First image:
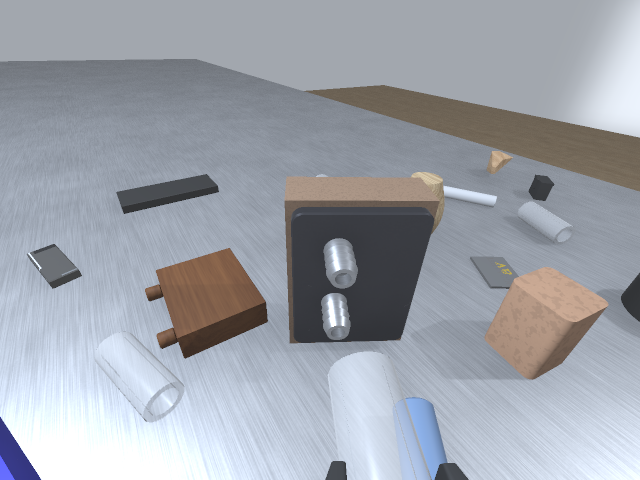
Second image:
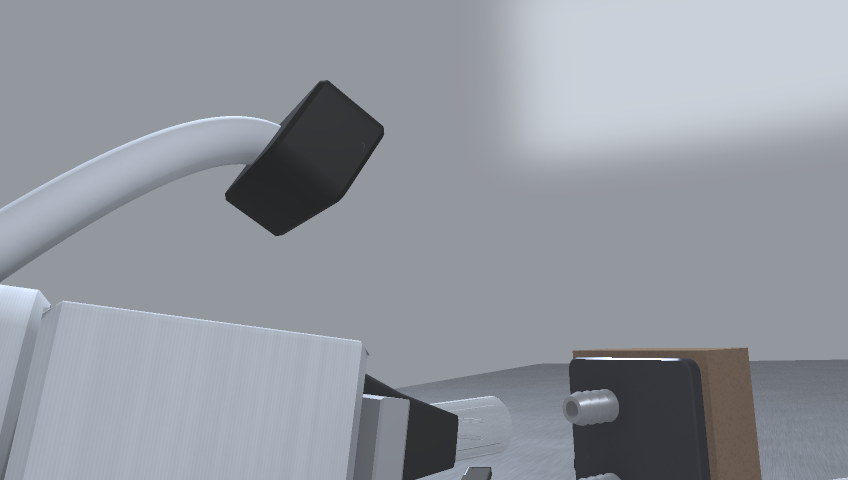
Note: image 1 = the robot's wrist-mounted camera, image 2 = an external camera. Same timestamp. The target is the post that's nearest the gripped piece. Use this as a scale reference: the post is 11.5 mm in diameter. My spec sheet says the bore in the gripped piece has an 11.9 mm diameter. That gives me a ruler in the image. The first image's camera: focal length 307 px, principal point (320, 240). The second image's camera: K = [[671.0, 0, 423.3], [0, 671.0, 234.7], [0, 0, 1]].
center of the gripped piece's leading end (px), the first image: (360, 371)
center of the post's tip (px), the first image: (343, 279)
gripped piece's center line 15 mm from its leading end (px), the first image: (375, 434)
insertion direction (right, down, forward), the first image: [-0.06, -0.57, 0.82]
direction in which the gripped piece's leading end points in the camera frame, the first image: [-0.11, -0.58, 0.81]
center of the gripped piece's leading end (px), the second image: (494, 424)
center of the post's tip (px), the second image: (571, 409)
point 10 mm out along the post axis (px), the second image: (549, 412)
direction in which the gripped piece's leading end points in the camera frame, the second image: [0.82, 0.04, 0.57]
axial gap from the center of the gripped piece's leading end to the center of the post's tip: 3.39 cm
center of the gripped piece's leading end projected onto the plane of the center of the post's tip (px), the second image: (573, 414)
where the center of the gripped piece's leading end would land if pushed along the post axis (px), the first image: (344, 282)
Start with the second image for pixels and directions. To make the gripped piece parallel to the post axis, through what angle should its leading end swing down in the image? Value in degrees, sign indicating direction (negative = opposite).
1
